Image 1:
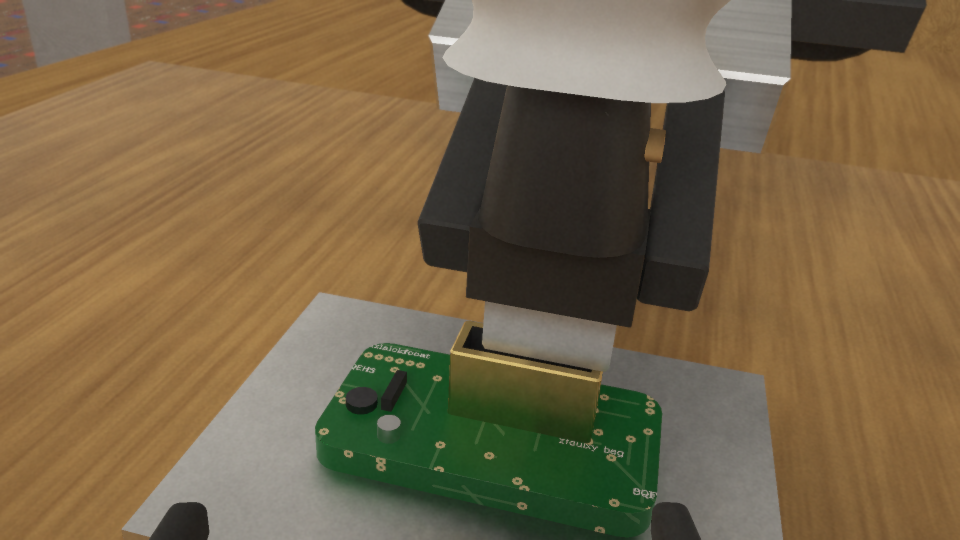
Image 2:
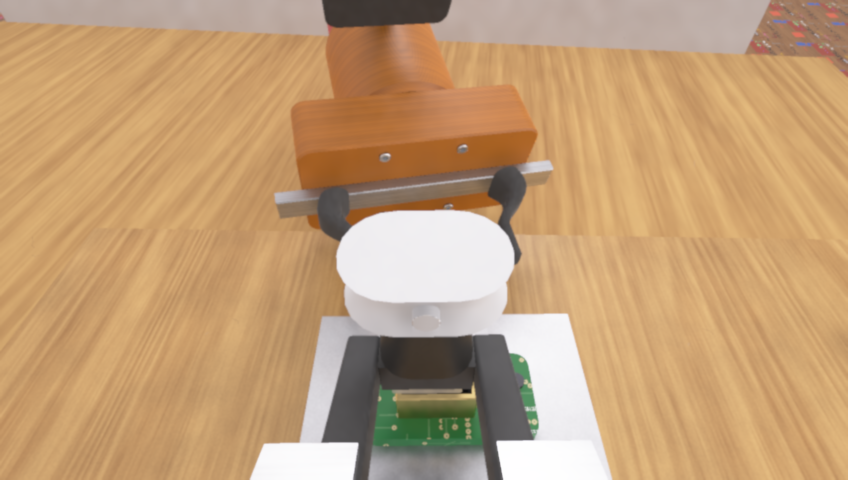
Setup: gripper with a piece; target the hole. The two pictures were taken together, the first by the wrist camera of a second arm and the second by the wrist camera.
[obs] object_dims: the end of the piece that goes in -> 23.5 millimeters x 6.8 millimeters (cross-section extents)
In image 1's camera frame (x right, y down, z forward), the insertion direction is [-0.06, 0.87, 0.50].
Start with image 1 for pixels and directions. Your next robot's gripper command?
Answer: Move the piece 3.3 mm to the left. Then slide it straight in.
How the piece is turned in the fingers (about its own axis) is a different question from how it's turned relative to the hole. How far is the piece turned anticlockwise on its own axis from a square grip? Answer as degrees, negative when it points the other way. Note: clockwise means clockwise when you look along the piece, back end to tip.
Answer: 0
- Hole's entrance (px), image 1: [529, 348]
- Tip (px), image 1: [547, 350]
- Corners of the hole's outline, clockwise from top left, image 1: [472, 325], [596, 349], [591, 372], [462, 347]
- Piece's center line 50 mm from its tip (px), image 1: [579, 87]
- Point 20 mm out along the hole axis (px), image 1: [539, 255]
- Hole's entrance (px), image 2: [436, 383]
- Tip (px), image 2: [426, 384]
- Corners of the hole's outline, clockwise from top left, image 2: [401, 374], [470, 373], [472, 393], [401, 394]
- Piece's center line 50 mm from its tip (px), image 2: [425, 296]
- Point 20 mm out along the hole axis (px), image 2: [437, 353]
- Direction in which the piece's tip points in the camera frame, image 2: [0.01, 0.70, 0.72]
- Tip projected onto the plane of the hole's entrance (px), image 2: [426, 384]
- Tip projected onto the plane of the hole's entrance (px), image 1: [547, 350]
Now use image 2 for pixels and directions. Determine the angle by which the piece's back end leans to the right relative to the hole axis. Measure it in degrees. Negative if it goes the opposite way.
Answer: 0
